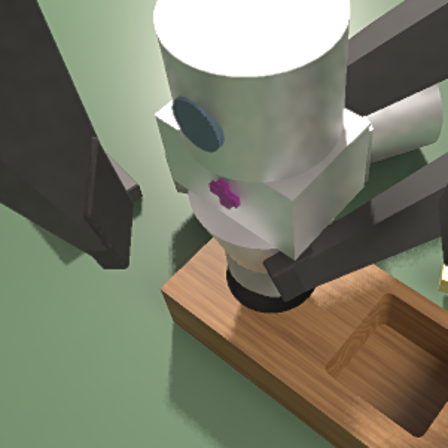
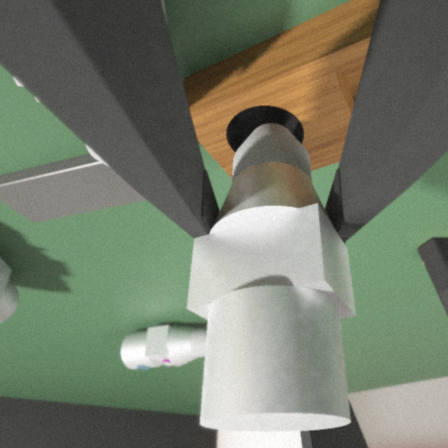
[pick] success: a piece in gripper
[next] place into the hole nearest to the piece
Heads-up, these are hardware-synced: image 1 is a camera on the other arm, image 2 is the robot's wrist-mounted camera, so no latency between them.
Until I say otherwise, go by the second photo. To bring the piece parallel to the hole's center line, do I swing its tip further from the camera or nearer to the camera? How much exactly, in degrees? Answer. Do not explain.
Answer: nearer, 0.5°
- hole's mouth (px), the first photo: [272, 271]
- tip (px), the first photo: [275, 275]
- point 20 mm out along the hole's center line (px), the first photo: [268, 237]
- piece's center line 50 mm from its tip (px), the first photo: [266, 175]
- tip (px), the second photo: [271, 138]
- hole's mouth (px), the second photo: [265, 136]
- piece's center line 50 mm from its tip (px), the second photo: [273, 251]
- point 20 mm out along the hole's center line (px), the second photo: [265, 176]
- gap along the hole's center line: 0.001 m
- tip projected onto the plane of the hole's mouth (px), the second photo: [271, 136]
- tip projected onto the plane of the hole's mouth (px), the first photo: [275, 277]
